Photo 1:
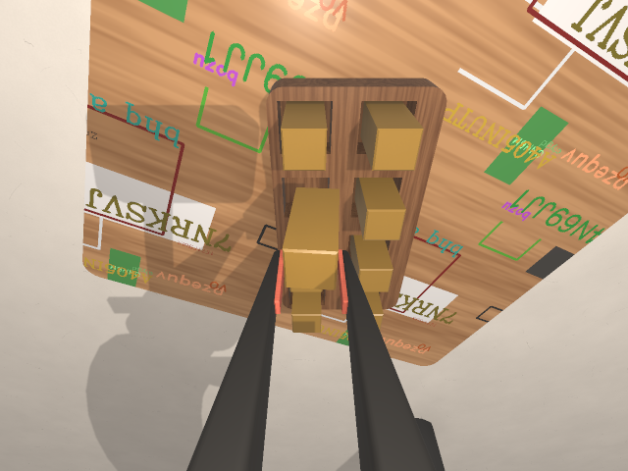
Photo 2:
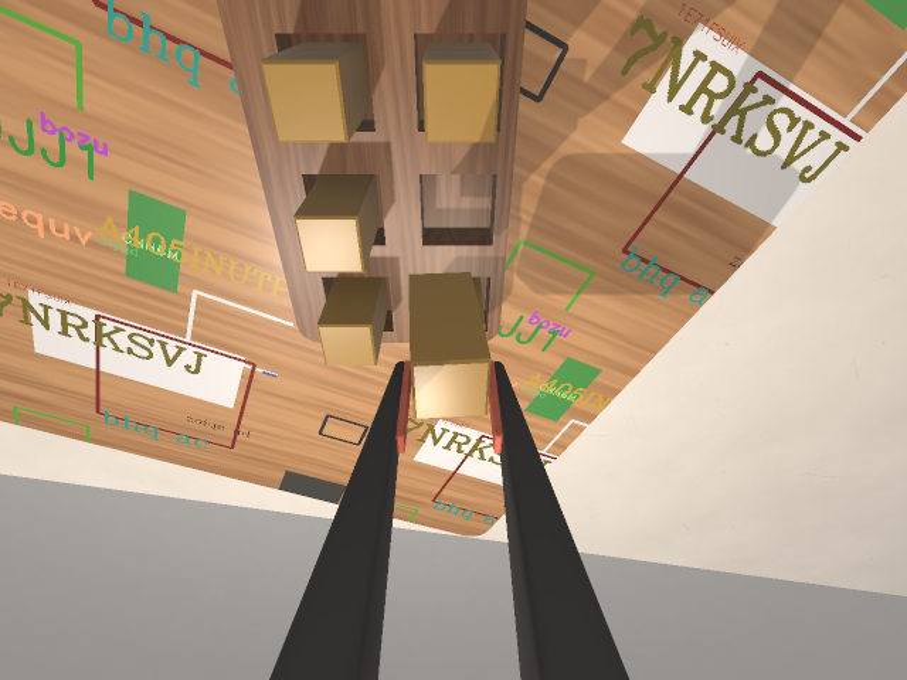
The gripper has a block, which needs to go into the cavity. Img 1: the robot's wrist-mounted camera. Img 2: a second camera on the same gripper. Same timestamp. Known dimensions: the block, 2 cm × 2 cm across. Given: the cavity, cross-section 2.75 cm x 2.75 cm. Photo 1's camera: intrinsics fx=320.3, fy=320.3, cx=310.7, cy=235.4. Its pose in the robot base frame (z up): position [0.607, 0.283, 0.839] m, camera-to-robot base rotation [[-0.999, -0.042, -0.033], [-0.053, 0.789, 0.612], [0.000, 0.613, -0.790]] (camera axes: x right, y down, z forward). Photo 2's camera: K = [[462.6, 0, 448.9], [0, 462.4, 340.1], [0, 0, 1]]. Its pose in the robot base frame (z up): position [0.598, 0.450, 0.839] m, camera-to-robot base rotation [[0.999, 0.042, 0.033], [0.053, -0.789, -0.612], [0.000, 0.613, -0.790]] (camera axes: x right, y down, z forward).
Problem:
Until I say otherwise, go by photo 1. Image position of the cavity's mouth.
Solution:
(305, 198)

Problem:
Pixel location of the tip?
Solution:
(317, 205)

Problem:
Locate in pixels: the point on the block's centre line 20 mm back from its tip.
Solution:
(314, 230)

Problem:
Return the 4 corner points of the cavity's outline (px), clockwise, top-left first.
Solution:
(281, 177), (329, 177), (328, 217), (284, 217)

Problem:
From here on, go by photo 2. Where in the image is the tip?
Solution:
(440, 298)

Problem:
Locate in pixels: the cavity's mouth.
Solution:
(457, 211)

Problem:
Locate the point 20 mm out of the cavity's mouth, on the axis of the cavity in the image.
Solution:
(458, 234)

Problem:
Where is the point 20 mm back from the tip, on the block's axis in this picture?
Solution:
(444, 333)

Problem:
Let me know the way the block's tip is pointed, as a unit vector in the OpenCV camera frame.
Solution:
[-0.08, -0.60, 0.79]

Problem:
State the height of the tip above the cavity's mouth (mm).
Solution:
34.0

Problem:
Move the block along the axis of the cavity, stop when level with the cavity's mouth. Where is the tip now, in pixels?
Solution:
(441, 251)

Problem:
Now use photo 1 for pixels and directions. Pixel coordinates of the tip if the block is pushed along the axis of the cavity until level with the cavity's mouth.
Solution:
(316, 173)

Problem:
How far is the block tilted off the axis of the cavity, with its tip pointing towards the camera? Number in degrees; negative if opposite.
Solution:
1

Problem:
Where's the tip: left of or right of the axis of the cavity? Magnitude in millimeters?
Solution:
6.3 mm right

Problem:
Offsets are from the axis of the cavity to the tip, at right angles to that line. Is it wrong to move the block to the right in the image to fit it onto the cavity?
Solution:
Yes

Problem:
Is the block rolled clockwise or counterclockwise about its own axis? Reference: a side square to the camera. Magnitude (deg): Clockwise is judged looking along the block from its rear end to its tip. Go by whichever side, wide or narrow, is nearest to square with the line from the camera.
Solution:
5° counterclockwise

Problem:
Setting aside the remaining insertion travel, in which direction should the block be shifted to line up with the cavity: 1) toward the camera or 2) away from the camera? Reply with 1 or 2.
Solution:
2
